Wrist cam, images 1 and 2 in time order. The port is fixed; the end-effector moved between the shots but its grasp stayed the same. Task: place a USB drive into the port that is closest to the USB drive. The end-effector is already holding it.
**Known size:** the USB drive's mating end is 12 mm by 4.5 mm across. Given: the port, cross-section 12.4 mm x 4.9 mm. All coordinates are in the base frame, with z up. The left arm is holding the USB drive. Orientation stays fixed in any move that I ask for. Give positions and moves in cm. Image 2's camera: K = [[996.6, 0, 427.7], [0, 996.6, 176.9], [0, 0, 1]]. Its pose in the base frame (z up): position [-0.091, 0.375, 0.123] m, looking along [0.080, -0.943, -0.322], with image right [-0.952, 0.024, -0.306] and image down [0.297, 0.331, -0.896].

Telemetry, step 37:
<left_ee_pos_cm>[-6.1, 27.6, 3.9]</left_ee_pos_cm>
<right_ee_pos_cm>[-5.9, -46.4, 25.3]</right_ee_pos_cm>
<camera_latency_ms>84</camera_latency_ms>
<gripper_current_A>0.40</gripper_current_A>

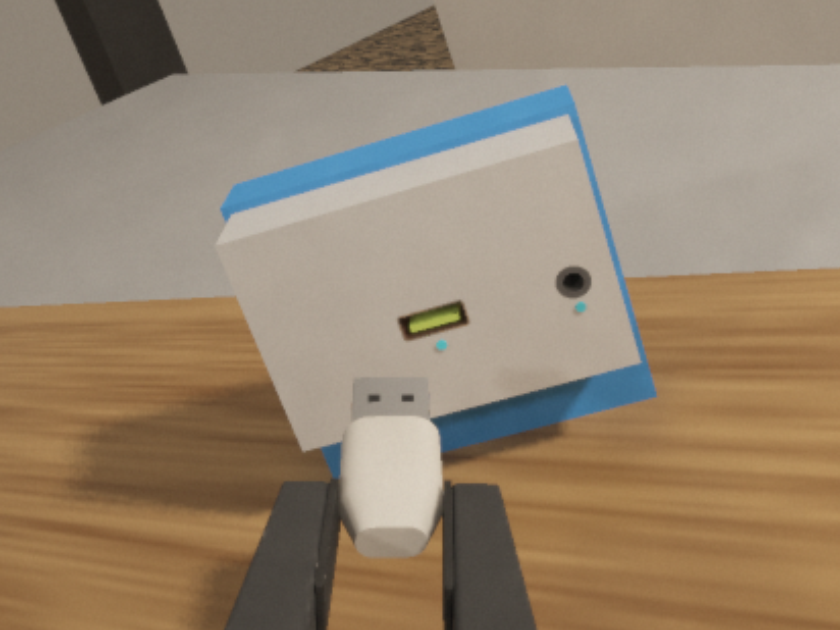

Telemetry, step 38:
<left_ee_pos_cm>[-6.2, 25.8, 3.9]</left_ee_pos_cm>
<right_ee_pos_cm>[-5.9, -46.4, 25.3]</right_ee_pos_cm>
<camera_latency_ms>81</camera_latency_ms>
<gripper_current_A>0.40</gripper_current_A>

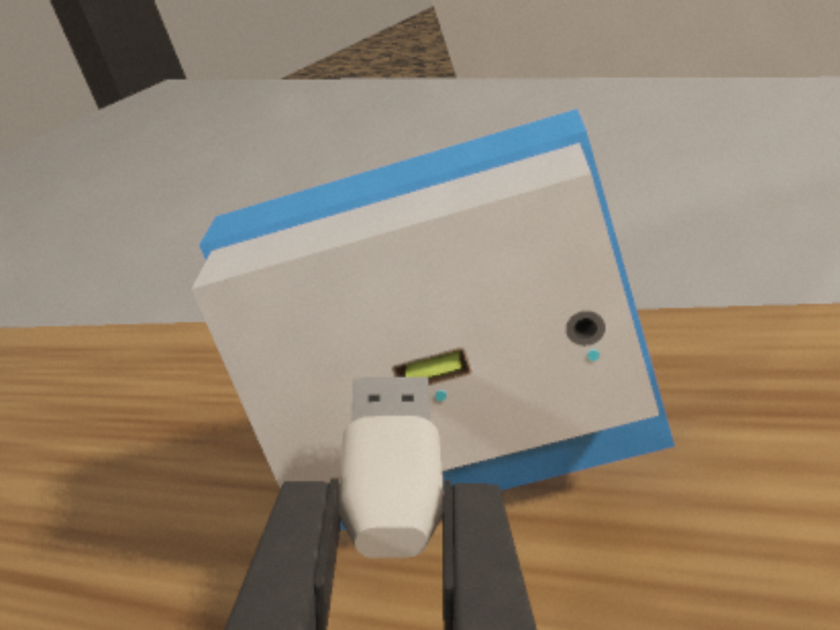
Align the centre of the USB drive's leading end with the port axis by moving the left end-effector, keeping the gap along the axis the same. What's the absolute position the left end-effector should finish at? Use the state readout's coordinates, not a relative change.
[-6.8, 25.8, 3.6]

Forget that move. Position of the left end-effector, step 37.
[-6.1, 27.6, 3.9]

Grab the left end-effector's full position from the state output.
[-6.2, 25.8, 3.9]

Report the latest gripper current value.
0.40 A
